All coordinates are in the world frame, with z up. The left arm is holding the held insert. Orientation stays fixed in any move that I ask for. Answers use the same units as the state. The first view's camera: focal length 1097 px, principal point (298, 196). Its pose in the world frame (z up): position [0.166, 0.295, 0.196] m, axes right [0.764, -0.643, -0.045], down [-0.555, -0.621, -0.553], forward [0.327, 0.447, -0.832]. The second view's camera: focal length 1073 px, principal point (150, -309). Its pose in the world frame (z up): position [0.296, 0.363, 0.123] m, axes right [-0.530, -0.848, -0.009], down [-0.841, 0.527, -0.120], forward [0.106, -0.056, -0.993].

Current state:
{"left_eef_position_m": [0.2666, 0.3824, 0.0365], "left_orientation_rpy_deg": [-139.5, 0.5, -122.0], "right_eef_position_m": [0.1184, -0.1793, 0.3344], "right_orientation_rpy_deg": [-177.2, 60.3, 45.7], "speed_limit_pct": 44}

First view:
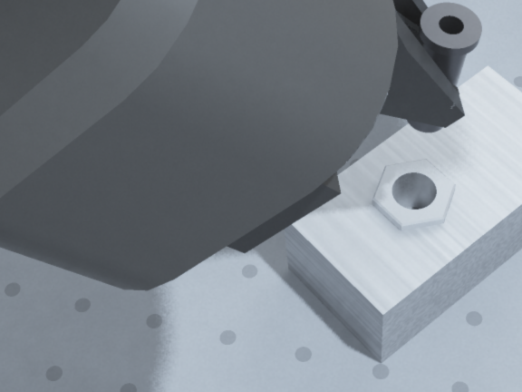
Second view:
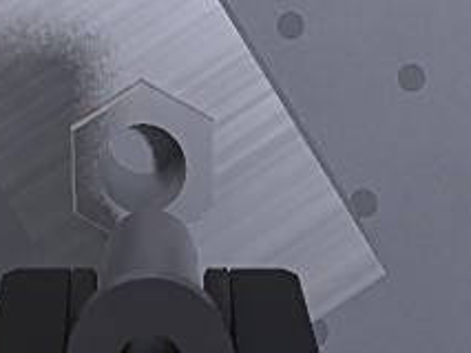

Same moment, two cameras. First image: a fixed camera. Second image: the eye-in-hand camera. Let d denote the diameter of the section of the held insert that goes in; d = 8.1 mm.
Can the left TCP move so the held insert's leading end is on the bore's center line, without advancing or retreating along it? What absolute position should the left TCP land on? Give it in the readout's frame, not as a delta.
[0.2663, 0.3838, 0.0365]
